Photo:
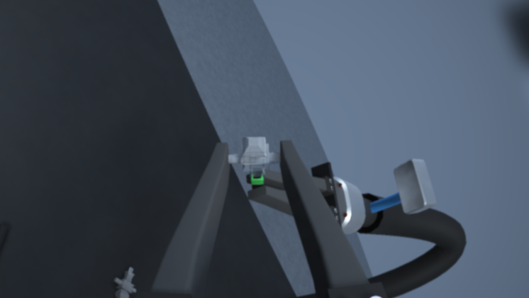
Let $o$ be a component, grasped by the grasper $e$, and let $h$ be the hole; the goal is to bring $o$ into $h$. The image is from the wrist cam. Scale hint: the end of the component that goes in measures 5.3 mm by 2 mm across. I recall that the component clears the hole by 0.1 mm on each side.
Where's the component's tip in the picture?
(257, 175)
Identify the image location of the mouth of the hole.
(257, 176)
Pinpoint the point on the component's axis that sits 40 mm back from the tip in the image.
(253, 145)
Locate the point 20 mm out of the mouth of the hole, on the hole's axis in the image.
(257, 165)
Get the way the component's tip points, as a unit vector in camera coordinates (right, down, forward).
[0.06, 0.46, 0.89]
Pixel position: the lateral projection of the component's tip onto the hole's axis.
(257, 164)
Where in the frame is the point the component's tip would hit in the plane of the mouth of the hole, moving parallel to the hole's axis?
(258, 187)
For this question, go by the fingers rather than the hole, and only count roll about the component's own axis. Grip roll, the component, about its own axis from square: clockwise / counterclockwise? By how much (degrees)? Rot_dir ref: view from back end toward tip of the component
Unclear from this view: probably between 18 degrees clockwise and 17 degrees counterclockwise. I'd look again from closer, or from another side.
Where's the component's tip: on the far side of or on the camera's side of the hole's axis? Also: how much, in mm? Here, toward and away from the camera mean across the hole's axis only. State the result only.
Camera's side, 8.0 mm
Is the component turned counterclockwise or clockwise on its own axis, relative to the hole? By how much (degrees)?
Unclear from this view: somewhere between 25 degrees clockwise and 10 degrees counterclockwise. A closer look or another angle would help.
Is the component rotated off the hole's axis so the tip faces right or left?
Right
